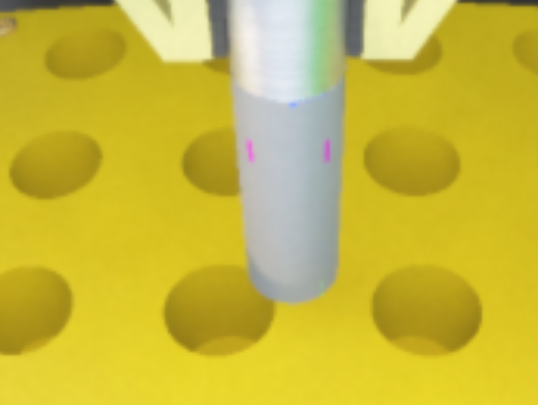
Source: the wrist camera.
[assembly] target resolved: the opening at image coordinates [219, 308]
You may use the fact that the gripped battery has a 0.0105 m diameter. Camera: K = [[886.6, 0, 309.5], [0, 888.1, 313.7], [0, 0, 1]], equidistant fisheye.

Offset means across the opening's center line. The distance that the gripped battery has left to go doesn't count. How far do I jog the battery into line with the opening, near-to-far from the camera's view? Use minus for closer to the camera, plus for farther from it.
-1.7 mm

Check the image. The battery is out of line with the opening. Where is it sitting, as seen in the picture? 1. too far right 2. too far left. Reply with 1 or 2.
1

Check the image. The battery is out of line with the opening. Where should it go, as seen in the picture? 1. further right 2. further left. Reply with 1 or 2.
2
